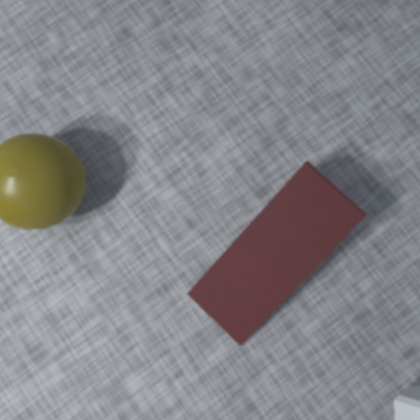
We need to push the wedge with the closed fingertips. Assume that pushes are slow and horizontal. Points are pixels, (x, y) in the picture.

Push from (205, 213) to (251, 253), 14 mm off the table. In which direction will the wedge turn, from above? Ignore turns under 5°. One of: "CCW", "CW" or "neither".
CCW
